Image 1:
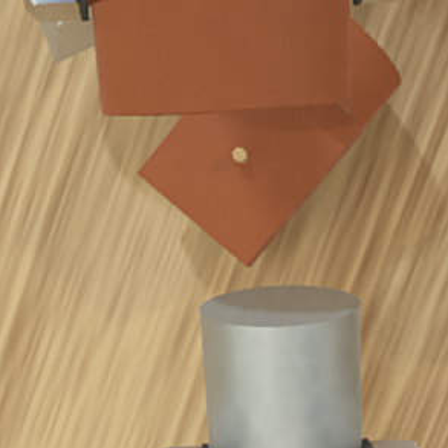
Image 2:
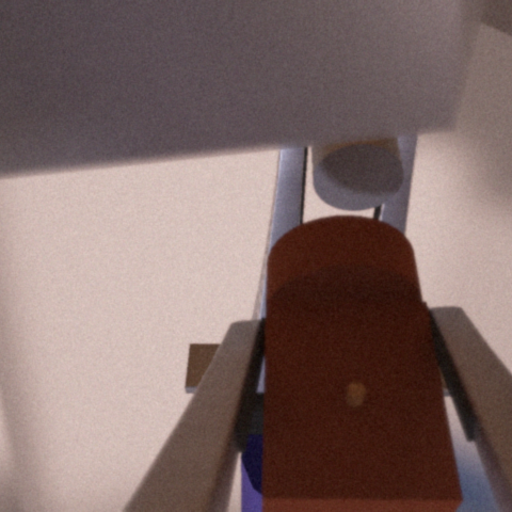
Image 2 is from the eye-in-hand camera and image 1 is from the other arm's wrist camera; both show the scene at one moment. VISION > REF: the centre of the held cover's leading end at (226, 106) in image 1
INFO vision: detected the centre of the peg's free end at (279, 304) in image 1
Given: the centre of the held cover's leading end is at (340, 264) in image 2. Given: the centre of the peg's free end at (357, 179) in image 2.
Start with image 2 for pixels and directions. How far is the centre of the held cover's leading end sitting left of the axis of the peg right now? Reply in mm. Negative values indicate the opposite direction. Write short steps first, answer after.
Leading end at (340, 264), peg at (357, 179)
Gap along the axis ≈ 26.4 mm
Pushed straight on, it lands at (333, 180)
Its miss has a component of 24.2 px left
Scale that way ≈ 4.16 px/mm
Offset = 24.2 / 4.16 = 5.8 mm
Final answer: 5.8
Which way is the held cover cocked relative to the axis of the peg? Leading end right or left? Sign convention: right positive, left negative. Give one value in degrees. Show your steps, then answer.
Leading end at (340, 264)
50 mm back along its center line: (358, 502)
If it were straight, that would be at (358, 502)
The difference has a component of 0.0 px right
At about 6.16 px/mm, that's 0.0 / 6.16 = 0.0 mm
Its rear end leans asin(0.0 / 50) = 0° that way
Final answer: 0
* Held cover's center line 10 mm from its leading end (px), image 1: (221, 22)
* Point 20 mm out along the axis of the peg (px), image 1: (273, 155)
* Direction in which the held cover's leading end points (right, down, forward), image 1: [0.06, 0.95, 0.32]
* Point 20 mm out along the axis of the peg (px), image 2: (365, 241)
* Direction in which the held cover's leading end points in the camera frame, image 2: [0.00, -0.76, 0.64]
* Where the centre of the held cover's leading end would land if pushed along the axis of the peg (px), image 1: (236, 307)
